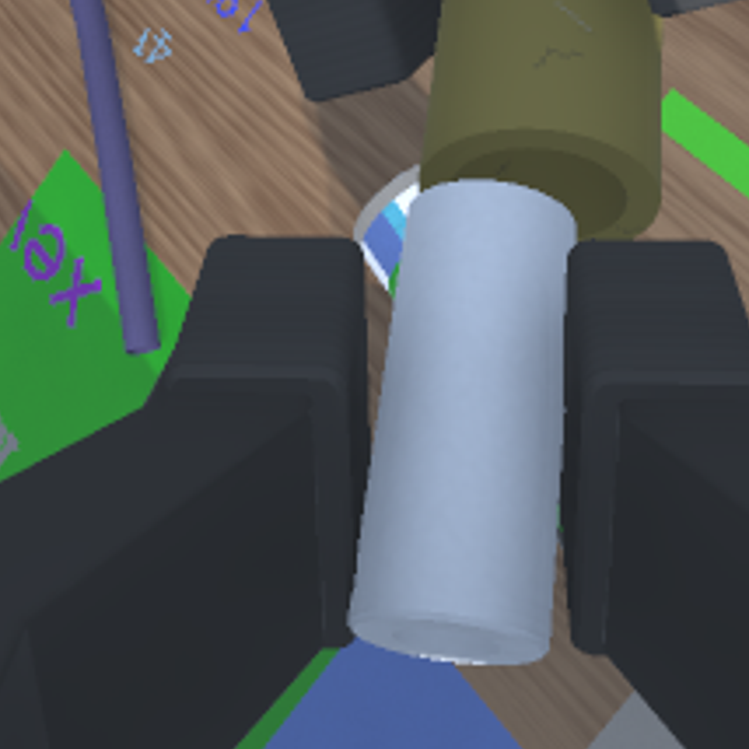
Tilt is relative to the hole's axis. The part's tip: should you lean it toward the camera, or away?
away
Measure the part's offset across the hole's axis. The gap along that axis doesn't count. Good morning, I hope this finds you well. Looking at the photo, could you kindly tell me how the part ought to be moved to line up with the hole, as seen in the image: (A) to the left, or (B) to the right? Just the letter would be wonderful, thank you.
B
